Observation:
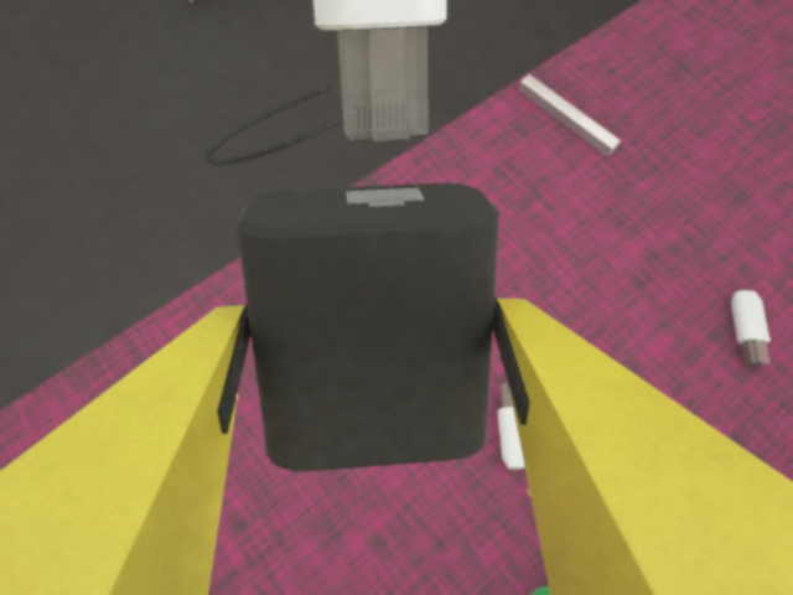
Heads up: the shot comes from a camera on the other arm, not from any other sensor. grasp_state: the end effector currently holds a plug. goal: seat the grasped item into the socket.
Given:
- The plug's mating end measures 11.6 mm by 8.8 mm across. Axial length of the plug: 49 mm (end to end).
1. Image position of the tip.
[385, 134]
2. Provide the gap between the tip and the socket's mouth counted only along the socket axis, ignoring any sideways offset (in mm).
10.4
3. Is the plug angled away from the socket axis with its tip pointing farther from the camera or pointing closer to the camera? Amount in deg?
0°
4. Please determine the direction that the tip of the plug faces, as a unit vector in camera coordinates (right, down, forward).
[0.04, 0.90, 0.43]
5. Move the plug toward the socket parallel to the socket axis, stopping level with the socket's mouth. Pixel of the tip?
[386, 201]
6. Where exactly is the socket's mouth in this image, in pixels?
[384, 195]
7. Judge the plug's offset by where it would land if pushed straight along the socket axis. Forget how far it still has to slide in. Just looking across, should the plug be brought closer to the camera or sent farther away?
farther away
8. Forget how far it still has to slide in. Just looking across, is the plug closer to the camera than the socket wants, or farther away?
closer
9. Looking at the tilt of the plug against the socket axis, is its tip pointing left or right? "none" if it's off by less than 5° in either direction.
none
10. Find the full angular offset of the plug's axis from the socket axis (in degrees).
1
